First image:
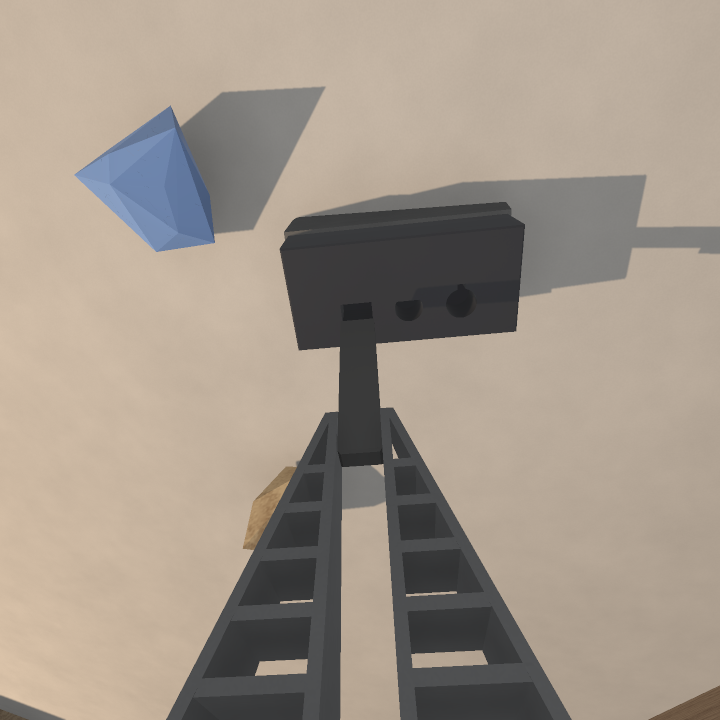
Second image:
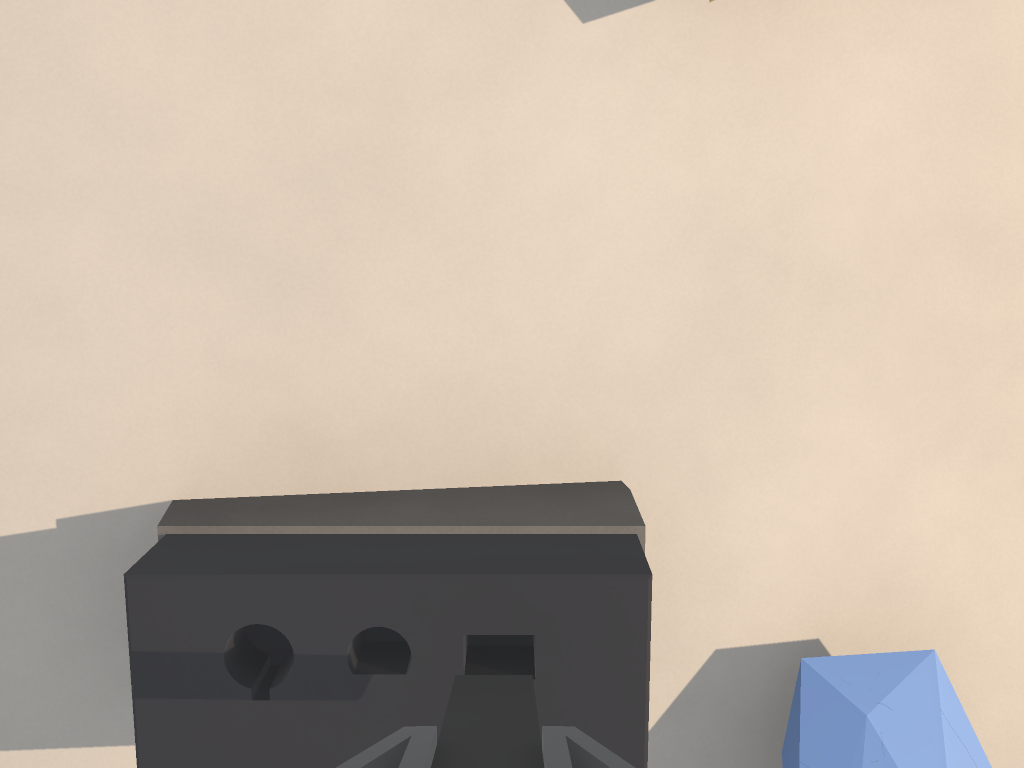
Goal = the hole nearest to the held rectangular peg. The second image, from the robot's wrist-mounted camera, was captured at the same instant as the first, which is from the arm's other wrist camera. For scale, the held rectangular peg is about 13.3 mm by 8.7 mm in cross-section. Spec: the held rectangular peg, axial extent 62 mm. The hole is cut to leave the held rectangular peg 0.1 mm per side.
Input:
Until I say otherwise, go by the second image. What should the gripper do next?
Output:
Tilt the held rectangular peg's tail end 15.4° further from the camera, pivoting on its tip. Shift the held rectangular peg 0.7 mm to the right. Then guide it straight in.
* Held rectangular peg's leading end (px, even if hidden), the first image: (358, 326)
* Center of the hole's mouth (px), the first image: (356, 313)
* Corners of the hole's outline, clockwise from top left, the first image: (340, 304), (371, 302), (373, 321), (342, 323)
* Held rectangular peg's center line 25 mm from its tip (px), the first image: (359, 370)
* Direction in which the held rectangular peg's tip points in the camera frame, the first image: [-0.02, -0.69, 0.72]
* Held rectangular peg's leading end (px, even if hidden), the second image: (494, 699)
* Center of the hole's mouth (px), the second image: (499, 657)
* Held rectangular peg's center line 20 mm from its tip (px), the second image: (492, 727)
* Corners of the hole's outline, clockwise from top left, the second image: (463, 635), (535, 635), (535, 679), (463, 679)
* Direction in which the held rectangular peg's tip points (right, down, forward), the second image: [0.00, 0.10, 1.00]
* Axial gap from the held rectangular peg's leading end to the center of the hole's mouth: 15.9 mm
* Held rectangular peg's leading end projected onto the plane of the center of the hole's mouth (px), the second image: (495, 659)
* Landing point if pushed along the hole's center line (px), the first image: (358, 311)
